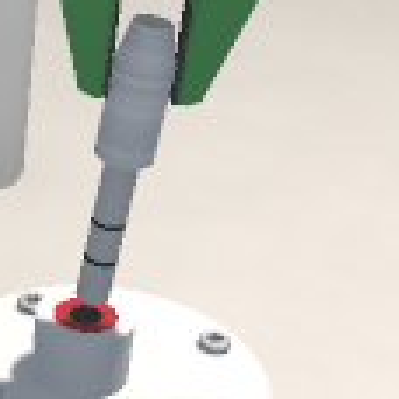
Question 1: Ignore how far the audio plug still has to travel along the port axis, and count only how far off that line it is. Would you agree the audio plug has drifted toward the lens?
Yes
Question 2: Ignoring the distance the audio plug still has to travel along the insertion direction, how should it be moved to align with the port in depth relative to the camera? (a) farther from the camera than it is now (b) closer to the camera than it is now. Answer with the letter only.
a
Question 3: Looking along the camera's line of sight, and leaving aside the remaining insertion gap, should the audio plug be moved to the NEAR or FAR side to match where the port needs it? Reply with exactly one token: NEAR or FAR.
FAR
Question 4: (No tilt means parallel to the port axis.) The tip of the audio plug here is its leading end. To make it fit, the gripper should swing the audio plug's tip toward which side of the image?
Right
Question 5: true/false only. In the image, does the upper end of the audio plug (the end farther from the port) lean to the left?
false
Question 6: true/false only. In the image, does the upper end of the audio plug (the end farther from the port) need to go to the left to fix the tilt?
true
